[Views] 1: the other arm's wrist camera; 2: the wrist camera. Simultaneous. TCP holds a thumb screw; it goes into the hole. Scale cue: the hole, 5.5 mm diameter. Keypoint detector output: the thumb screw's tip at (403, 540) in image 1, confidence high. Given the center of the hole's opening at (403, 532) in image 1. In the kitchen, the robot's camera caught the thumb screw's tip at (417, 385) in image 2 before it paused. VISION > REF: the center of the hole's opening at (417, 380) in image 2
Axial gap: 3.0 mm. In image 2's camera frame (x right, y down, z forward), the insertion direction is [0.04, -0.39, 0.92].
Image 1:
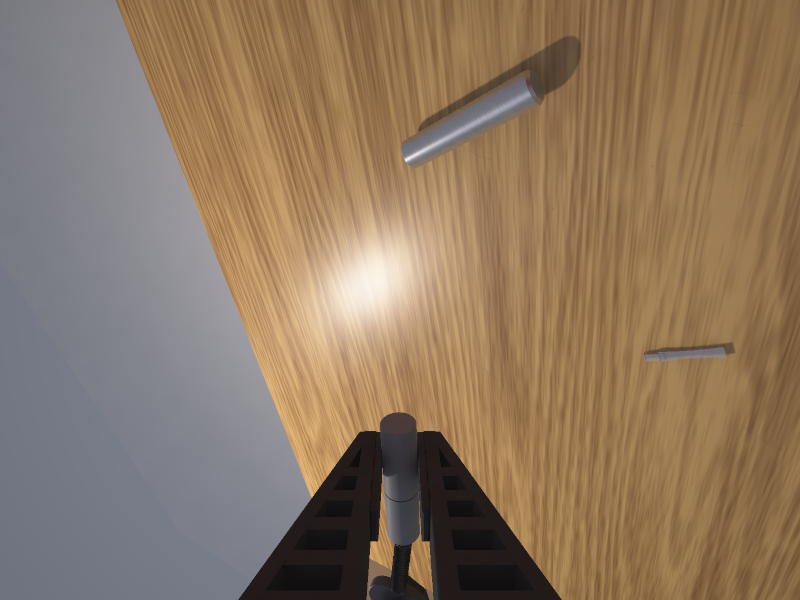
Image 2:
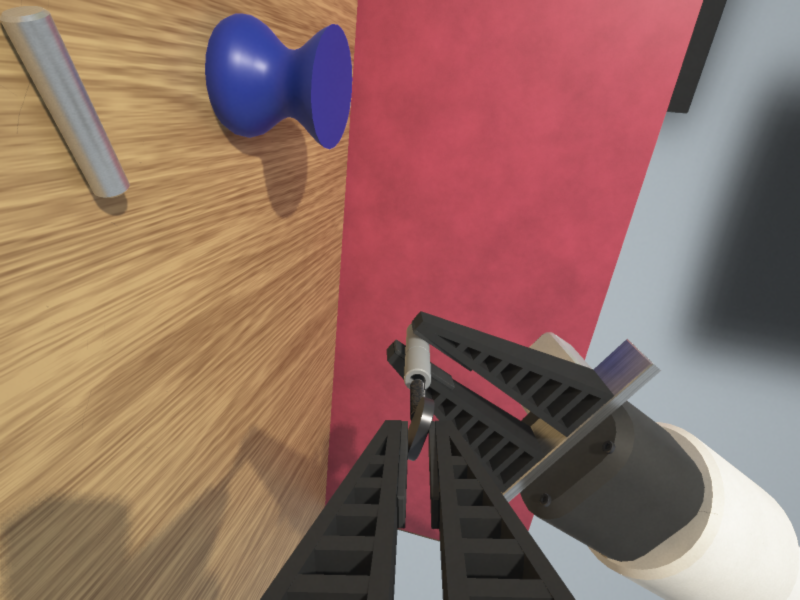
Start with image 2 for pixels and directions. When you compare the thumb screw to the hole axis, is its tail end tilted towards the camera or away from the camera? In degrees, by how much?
8° towards
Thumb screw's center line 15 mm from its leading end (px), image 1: (399, 574)
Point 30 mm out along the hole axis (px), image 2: (417, 441)
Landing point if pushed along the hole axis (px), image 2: (417, 380)
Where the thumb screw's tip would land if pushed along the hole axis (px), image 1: (403, 532)
